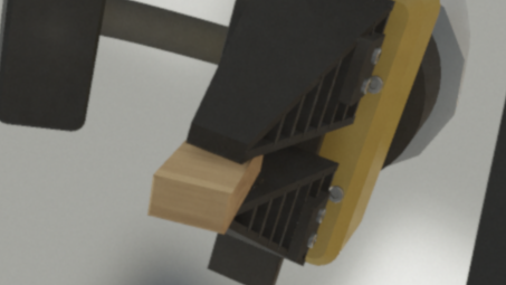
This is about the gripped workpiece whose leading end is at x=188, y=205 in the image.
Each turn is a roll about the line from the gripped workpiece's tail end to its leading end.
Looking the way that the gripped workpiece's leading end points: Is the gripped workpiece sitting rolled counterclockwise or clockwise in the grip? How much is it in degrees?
clockwise, 5°
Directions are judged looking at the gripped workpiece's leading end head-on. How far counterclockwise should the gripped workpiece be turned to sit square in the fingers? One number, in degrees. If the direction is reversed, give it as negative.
-5
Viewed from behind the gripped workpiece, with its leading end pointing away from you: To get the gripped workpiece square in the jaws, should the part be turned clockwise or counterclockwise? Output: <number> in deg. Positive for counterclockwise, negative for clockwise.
5
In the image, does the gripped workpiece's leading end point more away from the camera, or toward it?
toward
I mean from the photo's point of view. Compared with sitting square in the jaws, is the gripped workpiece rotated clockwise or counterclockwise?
counterclockwise
